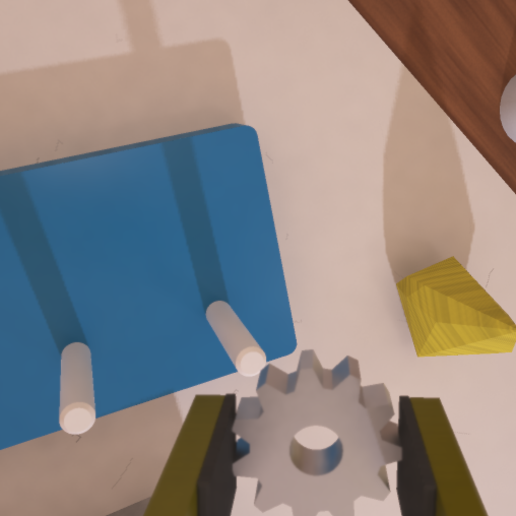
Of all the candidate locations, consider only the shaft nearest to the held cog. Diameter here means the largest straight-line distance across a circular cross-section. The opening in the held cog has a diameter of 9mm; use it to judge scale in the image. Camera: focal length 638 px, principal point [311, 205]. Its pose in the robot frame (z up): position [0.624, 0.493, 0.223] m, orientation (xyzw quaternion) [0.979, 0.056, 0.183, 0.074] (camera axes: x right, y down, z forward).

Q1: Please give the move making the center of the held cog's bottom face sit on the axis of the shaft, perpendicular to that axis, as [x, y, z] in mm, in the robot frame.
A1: [-0.4, -4.8, 0.0]
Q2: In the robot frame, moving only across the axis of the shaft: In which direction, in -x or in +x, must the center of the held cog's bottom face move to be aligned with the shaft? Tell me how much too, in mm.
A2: 0.4 mm -x
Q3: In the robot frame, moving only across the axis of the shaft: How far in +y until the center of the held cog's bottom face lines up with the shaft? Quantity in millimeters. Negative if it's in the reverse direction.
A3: -4.8
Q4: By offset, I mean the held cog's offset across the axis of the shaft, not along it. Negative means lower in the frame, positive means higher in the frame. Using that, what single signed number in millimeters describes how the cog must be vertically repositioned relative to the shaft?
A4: -4.7 mm
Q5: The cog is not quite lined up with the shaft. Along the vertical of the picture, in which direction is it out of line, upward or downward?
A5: Upward
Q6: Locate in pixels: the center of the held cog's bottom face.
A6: [316, 426]
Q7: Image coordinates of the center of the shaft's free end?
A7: [252, 363]
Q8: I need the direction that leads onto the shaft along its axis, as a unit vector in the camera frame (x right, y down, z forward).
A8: [-0.35, -0.17, 0.92]
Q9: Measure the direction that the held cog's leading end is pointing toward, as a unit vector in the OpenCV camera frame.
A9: [0.01, -0.15, 0.99]
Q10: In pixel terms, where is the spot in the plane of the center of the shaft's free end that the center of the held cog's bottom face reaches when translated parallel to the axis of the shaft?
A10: [256, 344]
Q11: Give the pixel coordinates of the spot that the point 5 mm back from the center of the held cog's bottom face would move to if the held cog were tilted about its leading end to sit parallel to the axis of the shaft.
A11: [326, 440]
